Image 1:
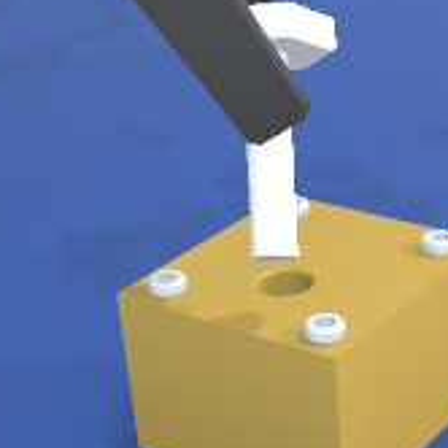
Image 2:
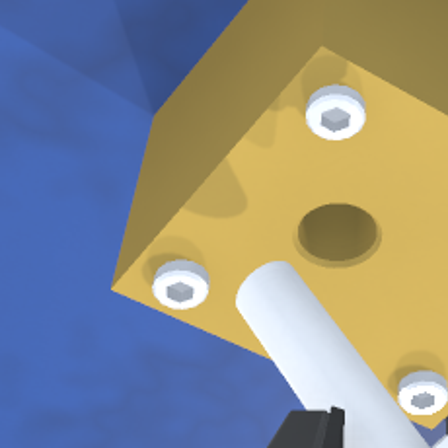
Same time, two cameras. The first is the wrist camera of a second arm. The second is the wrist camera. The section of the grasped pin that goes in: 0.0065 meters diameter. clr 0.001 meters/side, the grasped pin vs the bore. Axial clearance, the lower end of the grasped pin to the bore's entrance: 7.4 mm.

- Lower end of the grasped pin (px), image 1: [275, 257]
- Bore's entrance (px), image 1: [284, 281]
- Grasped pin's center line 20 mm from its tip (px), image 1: [268, 119]
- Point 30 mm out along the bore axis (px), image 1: [270, 89]
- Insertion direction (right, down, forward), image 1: [0.04, 0.85, 0.53]
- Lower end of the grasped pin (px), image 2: [265, 288]
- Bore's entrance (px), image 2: [337, 236]
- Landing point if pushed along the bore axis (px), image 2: [271, 232]
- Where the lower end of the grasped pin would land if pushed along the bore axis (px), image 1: [278, 303]
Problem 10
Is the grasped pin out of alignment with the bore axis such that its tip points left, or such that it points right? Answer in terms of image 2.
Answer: Left
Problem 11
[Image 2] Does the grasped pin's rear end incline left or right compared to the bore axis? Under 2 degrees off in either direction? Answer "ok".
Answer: Right
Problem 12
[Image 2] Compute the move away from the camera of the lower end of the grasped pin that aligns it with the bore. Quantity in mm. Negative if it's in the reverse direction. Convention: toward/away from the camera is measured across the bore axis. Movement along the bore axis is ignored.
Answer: 0
